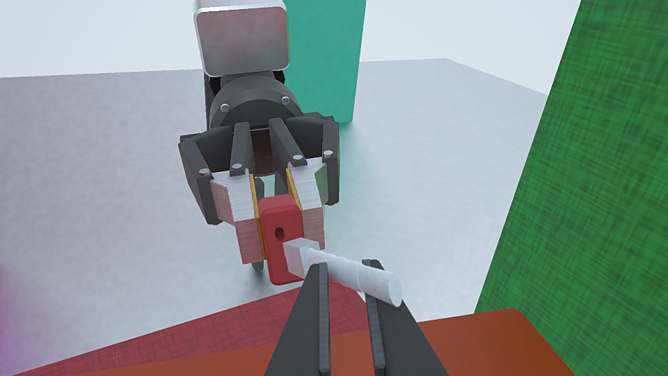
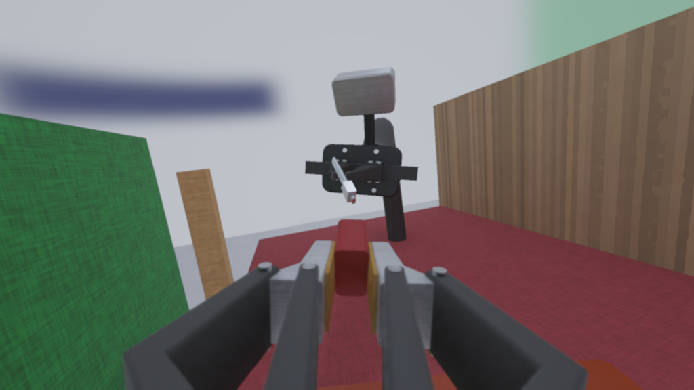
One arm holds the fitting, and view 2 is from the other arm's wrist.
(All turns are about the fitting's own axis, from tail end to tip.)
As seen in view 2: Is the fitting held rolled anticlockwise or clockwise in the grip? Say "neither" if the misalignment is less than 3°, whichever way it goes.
Clockwise

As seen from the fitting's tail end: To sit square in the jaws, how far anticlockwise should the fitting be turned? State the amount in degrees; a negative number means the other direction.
-8
